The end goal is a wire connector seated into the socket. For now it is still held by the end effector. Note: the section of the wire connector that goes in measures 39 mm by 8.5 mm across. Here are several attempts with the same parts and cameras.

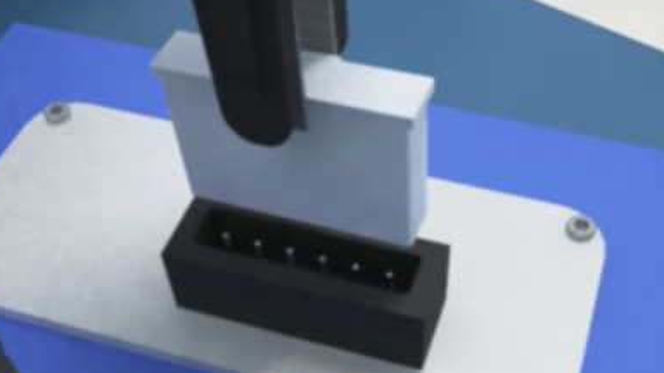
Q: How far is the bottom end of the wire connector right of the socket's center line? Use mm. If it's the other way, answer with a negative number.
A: 1
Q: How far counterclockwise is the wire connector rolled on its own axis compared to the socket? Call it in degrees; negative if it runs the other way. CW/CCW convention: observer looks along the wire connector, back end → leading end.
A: -2
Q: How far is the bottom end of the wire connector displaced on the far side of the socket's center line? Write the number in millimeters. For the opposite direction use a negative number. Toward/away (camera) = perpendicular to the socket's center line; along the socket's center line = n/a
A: 2
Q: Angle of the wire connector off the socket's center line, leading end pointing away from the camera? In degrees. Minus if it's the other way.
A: -3
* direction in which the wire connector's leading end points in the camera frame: [0.05, 0.64, 0.77]

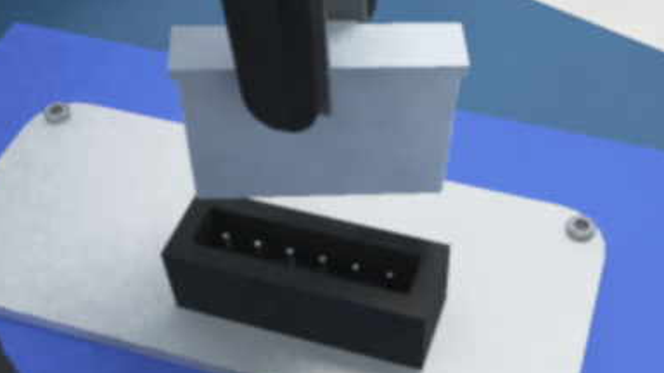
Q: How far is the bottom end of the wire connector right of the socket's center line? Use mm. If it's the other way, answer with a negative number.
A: 3
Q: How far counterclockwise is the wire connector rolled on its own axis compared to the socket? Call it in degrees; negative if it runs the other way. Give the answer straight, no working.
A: 22
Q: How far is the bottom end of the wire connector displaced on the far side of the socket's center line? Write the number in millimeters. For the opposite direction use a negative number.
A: 3
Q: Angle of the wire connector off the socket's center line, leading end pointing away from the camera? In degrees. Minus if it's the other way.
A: 2
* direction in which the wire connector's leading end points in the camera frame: [-0.04, 0.59, 0.81]

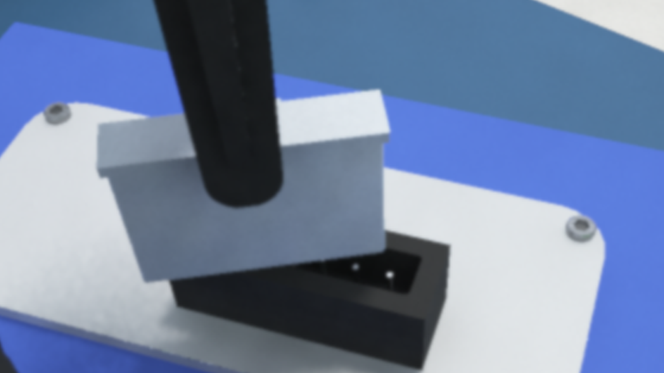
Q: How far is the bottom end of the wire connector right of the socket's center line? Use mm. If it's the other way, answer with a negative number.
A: -7
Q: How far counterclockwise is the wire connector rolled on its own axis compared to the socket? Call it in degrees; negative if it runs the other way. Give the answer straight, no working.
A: 27
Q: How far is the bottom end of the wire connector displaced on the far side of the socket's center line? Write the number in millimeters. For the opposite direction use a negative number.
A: -3
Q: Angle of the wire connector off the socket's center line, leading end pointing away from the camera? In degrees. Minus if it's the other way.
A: 0
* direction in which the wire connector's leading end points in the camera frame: [0.02, 0.60, 0.80]

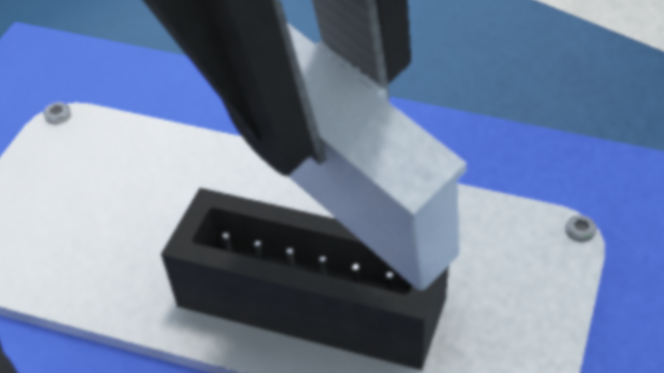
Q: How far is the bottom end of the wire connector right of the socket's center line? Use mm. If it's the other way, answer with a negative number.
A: 7
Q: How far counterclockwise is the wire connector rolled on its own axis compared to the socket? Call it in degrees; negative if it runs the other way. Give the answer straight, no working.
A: -28
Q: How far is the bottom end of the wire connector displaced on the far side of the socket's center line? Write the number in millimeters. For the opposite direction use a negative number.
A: -6
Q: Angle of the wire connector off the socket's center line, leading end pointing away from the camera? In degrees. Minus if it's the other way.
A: 14
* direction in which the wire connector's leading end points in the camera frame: [0.11, 0.38, 0.92]

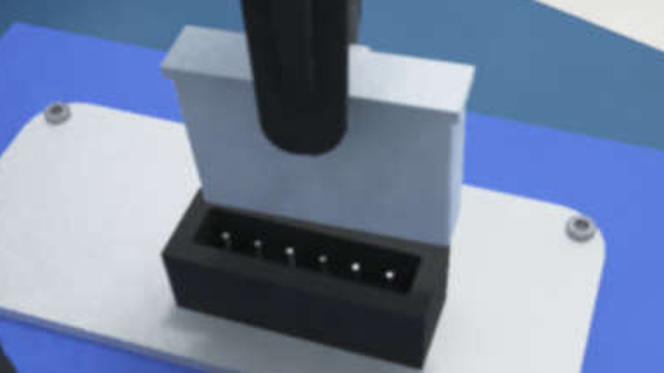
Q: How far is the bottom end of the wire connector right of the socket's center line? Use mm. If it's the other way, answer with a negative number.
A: 5
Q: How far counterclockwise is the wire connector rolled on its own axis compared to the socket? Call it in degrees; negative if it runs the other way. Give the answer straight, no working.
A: 2
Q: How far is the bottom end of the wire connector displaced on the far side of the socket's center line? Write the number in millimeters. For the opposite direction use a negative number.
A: -5
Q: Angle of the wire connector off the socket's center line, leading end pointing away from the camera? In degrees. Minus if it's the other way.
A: -1
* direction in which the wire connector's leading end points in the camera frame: [0.05, 0.61, 0.79]

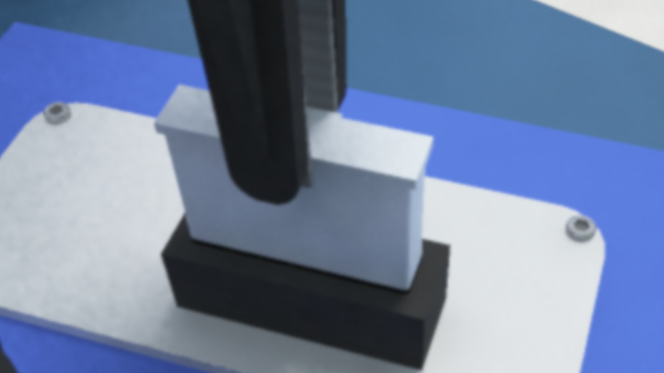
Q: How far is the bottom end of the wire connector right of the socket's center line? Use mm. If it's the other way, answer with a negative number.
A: 0
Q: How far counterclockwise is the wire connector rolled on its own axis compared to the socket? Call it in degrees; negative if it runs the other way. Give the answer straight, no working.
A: 0
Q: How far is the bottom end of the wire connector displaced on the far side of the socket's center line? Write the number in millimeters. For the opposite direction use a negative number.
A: 0
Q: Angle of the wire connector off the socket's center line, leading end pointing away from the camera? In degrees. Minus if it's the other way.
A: 0
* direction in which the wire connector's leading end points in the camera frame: [0.02, 0.60, 0.80]

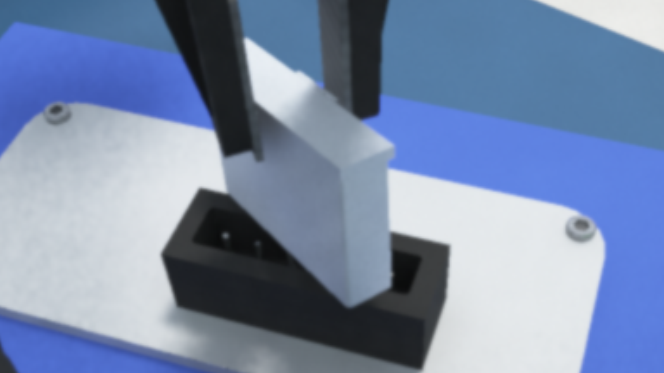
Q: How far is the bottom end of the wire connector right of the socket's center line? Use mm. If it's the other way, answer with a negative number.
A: 0
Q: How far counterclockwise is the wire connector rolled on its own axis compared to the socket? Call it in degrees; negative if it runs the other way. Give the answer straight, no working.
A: -36
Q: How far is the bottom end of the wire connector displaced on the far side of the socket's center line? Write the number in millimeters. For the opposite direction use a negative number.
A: 0
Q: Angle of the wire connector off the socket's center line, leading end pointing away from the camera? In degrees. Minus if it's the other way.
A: -11
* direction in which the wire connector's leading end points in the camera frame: [0.04, 0.74, 0.67]

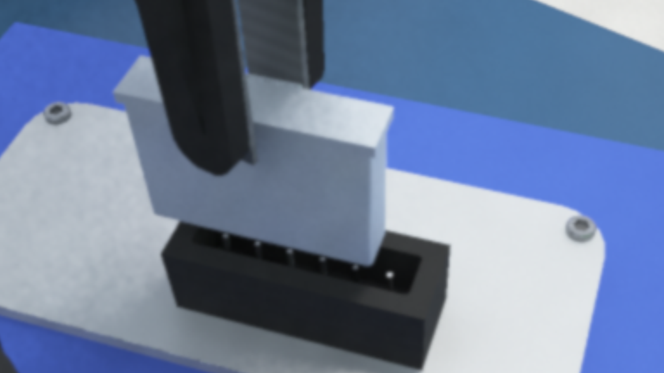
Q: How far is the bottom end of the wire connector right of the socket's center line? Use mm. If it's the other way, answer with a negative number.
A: -6
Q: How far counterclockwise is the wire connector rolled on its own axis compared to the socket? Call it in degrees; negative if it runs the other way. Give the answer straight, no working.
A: 0
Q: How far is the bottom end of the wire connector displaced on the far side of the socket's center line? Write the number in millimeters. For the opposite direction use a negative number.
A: 3
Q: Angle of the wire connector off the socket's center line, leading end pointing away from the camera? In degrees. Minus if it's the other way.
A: -1
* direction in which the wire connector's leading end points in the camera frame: [0.01, 0.63, 0.78]
